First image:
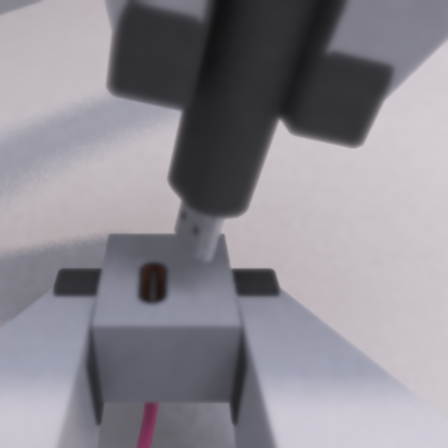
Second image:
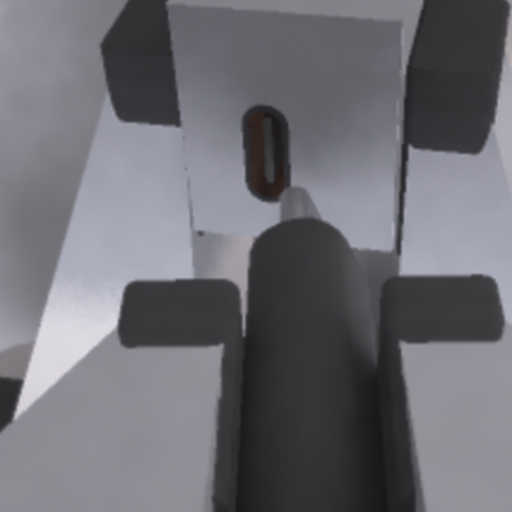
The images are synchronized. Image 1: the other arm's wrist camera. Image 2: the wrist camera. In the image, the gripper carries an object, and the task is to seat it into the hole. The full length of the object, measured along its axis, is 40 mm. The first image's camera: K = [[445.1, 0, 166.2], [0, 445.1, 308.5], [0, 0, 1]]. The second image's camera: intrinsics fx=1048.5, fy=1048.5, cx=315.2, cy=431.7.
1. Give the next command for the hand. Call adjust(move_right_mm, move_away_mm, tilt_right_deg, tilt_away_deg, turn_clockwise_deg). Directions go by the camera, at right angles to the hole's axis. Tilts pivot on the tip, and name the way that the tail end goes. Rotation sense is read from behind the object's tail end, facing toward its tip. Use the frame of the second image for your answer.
adjust(-5.5, 0.2, -10, 6, 23)
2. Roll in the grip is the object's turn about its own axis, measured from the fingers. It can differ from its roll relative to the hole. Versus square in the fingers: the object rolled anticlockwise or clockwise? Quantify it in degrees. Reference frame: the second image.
23.2° anticlockwise
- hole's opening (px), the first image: (153, 282)
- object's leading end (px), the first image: (192, 245)
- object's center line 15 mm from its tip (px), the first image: (224, 129)
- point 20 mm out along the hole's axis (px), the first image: (149, 143)
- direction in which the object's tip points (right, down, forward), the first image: [-0.20, 0.76, 0.61]
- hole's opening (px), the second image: (266, 155)
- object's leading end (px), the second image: (309, 224)
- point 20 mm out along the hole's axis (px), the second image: (209, 298)
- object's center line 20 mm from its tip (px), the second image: (312, 382)
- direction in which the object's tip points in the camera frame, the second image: [-0.01, -0.71, 0.70]
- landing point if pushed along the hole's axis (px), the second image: (325, 176)
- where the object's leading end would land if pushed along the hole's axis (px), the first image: (190, 288)
